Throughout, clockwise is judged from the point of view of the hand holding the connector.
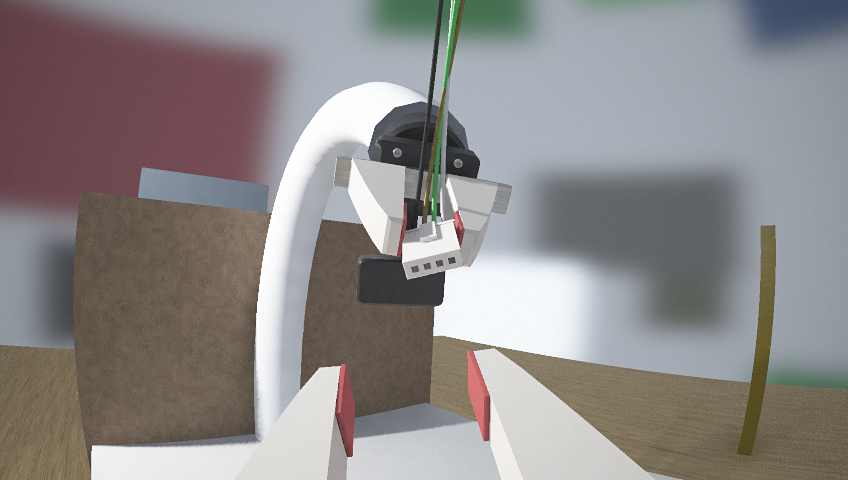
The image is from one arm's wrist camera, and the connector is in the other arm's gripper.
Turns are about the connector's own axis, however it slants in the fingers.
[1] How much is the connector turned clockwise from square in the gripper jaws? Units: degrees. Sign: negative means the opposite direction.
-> +25

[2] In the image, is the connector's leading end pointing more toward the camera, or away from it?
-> Toward
